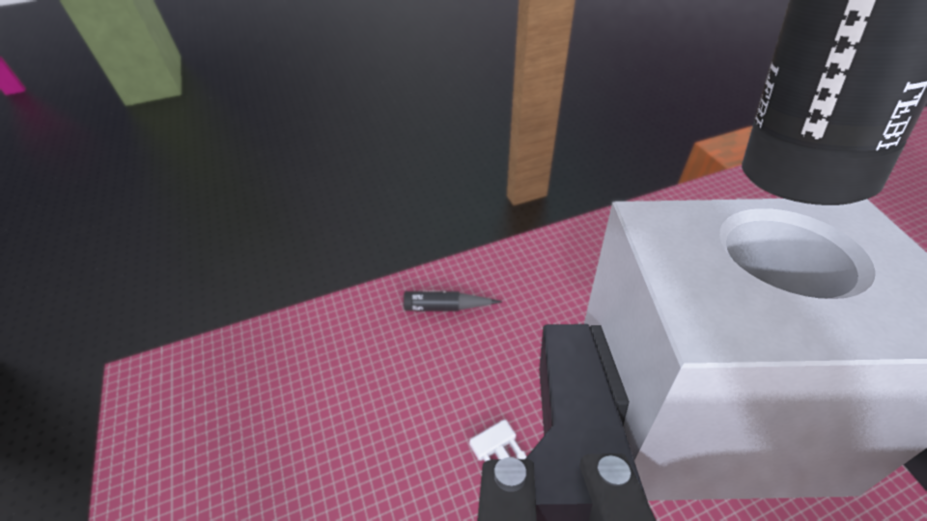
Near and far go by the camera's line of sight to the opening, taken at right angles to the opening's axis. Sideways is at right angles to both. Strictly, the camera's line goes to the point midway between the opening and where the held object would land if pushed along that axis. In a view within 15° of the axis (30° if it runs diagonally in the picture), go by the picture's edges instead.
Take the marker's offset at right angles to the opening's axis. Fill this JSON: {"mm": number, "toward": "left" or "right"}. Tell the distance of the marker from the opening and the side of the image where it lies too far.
{"mm": 3, "toward": "left"}

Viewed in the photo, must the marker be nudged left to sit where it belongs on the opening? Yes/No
No

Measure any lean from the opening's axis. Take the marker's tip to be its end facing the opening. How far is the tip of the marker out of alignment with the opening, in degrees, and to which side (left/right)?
6 degrees, right
